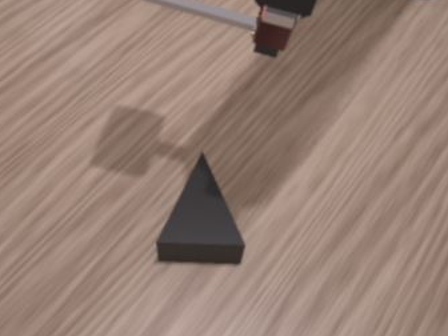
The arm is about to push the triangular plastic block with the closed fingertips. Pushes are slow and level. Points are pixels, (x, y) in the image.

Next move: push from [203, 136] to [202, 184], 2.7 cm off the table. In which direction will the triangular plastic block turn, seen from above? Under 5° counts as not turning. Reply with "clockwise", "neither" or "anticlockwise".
neither
